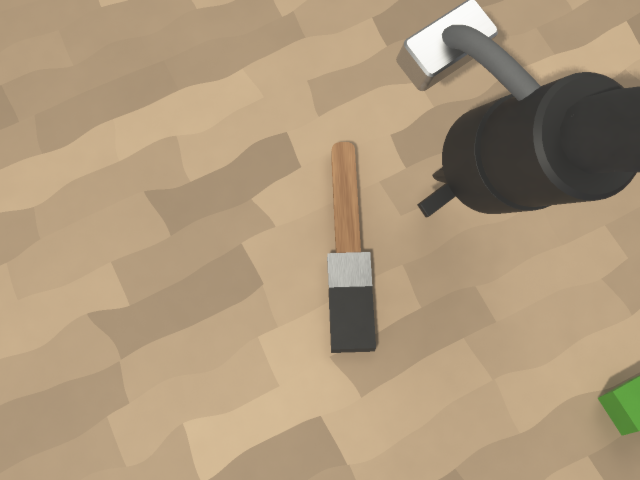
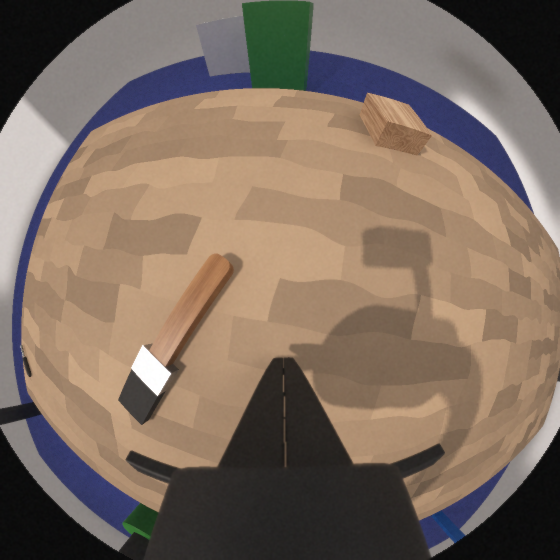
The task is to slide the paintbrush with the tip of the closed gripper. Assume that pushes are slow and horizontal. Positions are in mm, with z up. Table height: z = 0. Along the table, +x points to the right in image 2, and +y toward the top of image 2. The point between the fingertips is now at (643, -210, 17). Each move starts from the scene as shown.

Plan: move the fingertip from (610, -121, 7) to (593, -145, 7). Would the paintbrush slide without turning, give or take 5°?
Yes.

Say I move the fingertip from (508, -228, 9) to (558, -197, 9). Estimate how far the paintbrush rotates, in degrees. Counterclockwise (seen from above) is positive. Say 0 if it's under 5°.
0

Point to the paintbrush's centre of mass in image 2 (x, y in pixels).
(161, 356)
